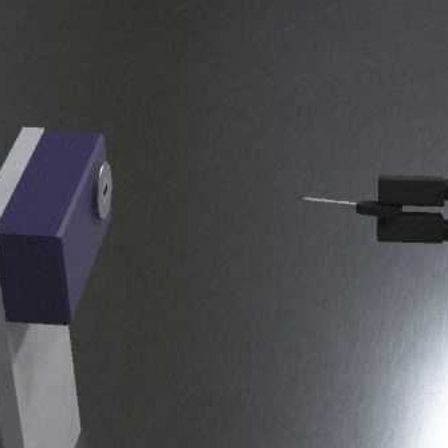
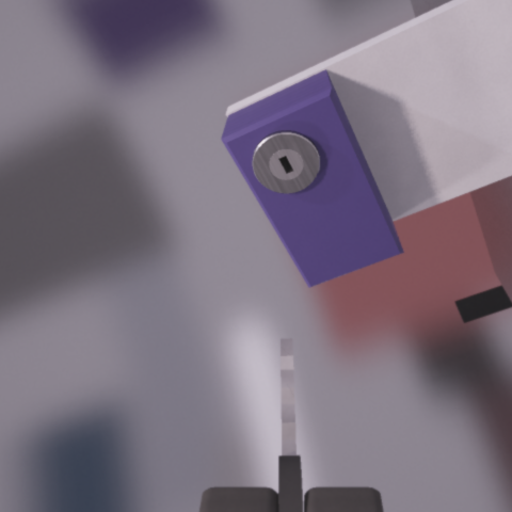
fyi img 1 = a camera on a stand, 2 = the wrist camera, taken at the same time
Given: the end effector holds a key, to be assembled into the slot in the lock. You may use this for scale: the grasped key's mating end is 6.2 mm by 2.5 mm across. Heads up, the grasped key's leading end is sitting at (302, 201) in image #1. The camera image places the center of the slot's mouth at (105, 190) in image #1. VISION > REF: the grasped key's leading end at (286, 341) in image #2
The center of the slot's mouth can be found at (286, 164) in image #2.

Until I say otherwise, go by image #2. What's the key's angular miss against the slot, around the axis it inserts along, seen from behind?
25 degrees clockwise

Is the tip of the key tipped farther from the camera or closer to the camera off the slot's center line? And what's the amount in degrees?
Closer, 10 deg

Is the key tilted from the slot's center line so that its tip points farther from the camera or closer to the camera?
Closer

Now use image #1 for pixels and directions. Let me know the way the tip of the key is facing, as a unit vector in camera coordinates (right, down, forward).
[-0.95, -0.09, 0.29]

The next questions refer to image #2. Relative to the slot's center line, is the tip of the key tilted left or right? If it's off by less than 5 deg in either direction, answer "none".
none

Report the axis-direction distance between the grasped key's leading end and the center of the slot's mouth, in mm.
82.7 mm

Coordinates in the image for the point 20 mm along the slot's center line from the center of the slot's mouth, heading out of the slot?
(286, 192)

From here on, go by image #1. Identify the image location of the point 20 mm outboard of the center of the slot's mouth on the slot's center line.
(152, 193)

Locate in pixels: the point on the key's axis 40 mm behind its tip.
(398, 210)

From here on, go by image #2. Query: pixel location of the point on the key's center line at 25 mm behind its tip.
(289, 474)

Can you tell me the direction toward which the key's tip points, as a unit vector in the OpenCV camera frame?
[-0.03, -0.64, 0.77]

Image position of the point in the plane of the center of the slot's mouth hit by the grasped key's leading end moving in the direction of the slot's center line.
(286, 164)

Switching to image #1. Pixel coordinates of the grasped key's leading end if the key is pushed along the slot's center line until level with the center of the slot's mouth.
(105, 190)
